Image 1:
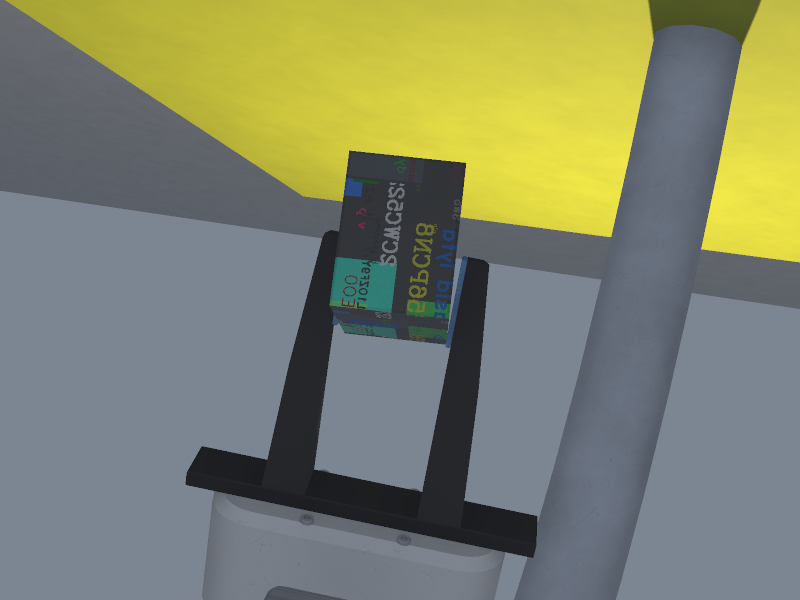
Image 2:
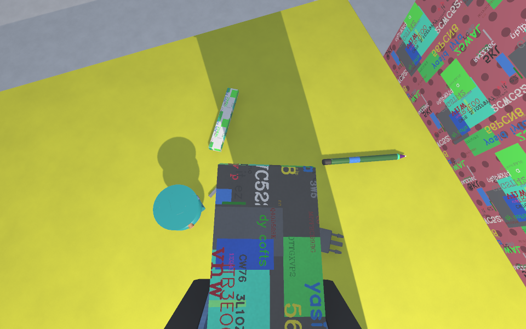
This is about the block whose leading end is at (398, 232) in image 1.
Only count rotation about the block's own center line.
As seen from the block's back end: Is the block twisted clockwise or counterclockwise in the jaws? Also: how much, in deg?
5.0 degrees clockwise
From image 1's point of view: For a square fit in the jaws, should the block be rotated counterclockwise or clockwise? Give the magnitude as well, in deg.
5.0 degrees clockwise
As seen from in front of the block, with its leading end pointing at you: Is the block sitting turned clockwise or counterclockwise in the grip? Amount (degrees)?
5.0 degrees counterclockwise
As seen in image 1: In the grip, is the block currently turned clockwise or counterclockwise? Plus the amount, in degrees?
5.0 degrees counterclockwise
